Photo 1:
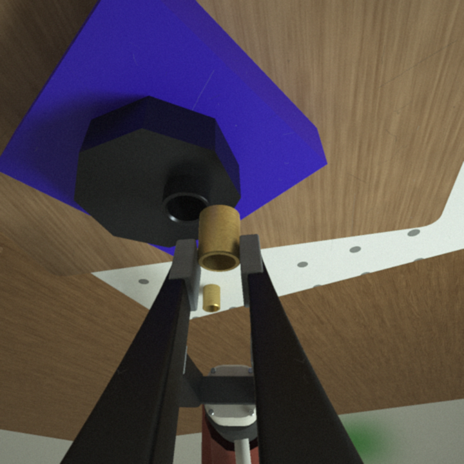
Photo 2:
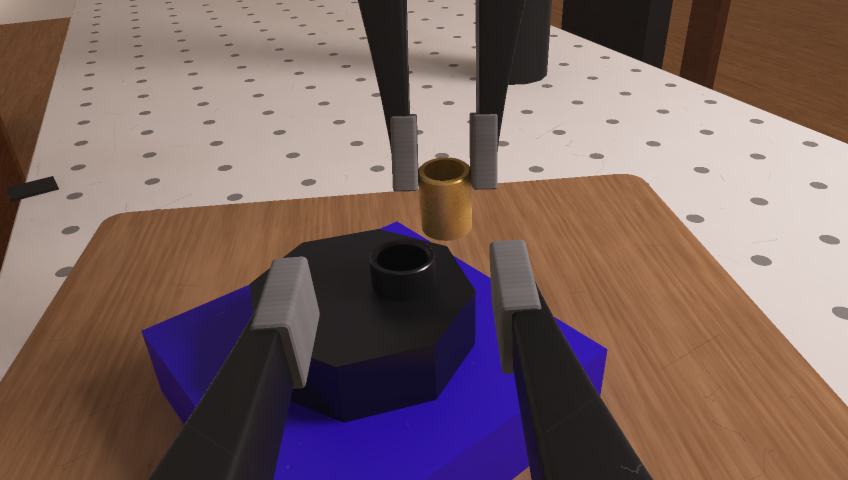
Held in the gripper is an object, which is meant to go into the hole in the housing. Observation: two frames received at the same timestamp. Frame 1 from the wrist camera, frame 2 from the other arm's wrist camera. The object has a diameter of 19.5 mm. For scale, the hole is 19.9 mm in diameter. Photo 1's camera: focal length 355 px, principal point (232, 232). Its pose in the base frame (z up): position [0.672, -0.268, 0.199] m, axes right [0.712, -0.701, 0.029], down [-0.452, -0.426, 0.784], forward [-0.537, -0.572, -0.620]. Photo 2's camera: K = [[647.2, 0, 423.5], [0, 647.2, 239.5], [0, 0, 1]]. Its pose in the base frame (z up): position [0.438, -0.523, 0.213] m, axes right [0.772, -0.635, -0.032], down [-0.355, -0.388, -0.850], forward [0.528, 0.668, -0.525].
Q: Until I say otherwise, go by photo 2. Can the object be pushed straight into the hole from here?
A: No. Tilt the object's rear end 5° further from the camera, pivoting on its leading end. Shift the object 17.8 mm to the left and 4.1 mm nearer to the camera. Then slide it straight in.
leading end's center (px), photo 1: (219, 217)
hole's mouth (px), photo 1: (186, 210)
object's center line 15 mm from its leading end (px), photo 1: (219, 243)
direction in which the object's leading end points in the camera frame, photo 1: [-0.01, -0.84, 0.55]
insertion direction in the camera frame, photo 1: [-0.03, -0.78, 0.62]
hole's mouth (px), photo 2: (402, 255)
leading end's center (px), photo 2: (446, 225)
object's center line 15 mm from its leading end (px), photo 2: (445, 192)
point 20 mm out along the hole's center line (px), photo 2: (399, 210)
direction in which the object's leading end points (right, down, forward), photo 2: [0.06, 0.80, 0.60]
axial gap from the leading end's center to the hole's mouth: 10.3 mm
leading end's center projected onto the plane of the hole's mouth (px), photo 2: (447, 248)
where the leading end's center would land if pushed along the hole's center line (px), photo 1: (219, 201)
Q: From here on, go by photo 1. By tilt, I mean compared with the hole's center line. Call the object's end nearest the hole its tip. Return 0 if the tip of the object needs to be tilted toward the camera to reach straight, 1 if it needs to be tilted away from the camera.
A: 1
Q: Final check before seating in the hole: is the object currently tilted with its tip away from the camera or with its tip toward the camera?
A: It is tilted with its tip 5° toward the camera.
